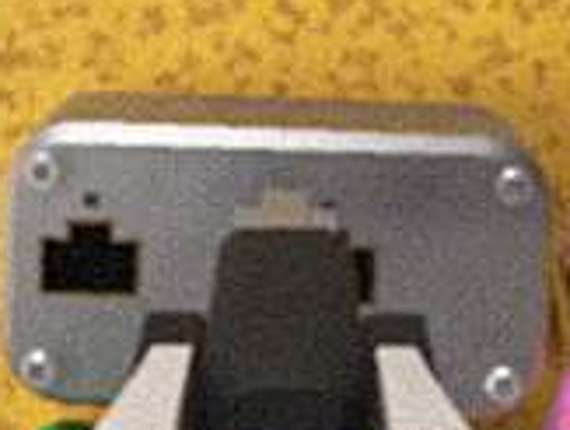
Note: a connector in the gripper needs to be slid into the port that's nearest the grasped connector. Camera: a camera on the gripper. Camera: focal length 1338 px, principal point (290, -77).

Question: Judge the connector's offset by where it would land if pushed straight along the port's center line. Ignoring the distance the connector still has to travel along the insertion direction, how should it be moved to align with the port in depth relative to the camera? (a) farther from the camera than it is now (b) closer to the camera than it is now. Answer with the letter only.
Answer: a

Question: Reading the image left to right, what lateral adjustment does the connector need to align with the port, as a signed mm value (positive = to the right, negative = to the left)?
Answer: +4.7 mm

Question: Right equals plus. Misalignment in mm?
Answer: -4.7 mm

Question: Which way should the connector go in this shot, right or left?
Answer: It should go right.
